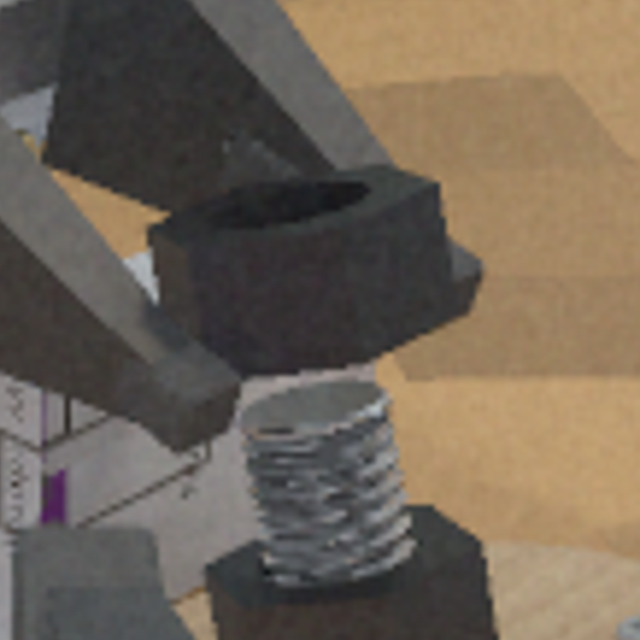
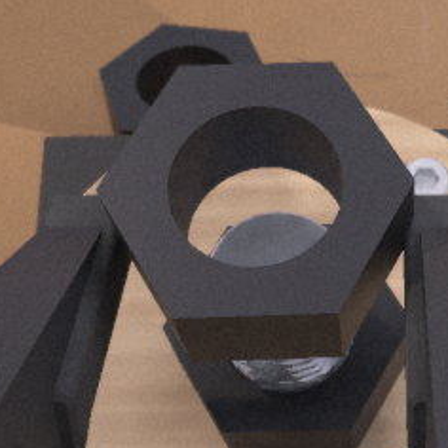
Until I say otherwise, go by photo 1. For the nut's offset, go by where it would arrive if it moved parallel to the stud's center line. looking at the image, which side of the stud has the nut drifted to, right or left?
right

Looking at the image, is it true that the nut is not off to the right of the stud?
No

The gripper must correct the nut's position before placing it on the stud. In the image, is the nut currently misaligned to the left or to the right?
To the right
